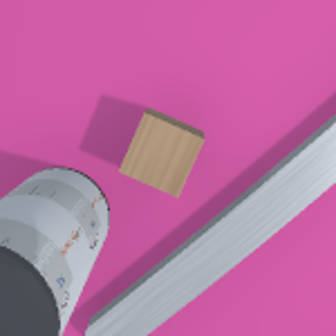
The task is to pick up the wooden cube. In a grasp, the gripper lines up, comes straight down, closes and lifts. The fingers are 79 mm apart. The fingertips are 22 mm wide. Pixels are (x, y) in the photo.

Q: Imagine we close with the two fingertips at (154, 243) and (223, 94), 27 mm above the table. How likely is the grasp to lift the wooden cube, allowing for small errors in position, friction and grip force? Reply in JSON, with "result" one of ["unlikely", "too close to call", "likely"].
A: {"result": "too close to call"}
